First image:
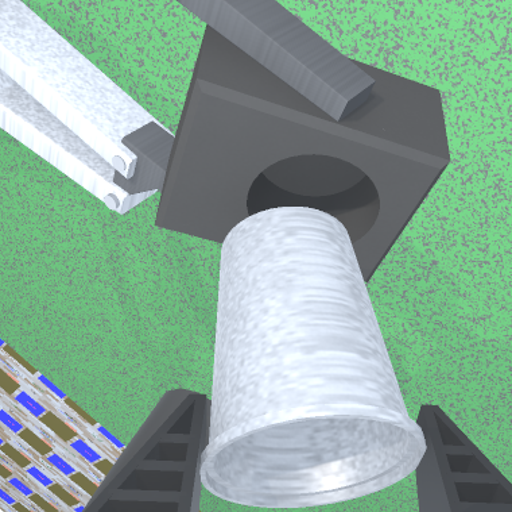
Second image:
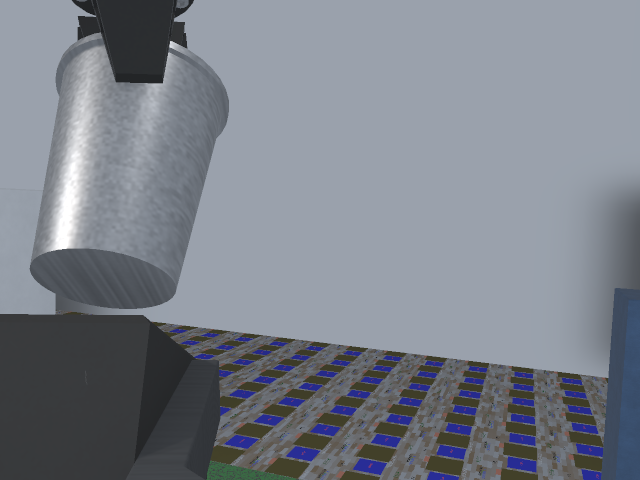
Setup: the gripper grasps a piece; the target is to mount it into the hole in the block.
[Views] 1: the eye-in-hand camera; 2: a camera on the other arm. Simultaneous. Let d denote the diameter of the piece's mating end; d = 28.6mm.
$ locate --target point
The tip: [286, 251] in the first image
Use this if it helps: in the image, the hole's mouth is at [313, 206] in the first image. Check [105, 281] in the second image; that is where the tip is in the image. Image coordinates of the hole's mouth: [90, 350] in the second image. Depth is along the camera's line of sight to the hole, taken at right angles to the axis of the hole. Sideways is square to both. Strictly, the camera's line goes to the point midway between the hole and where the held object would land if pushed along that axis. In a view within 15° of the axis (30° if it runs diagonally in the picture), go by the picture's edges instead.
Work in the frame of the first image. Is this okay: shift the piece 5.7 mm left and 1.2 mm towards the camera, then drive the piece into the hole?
No. That move goes the wrong way. Swing the piece's back end 8° left and 3° towards the camera, pivoting on its tip. Shift the piece 5.7 mm right and 1.2 mm towards the camera. Then push it straight in.
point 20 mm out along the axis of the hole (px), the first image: [311, 271]
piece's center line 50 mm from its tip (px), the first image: [313, 463]
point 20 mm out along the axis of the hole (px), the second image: [104, 258]
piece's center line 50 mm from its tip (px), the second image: [145, 98]
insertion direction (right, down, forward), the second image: [-0.01, 0.93, -0.35]
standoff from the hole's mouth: 13.2 mm
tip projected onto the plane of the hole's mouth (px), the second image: [95, 346]
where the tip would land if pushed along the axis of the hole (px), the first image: [288, 209]
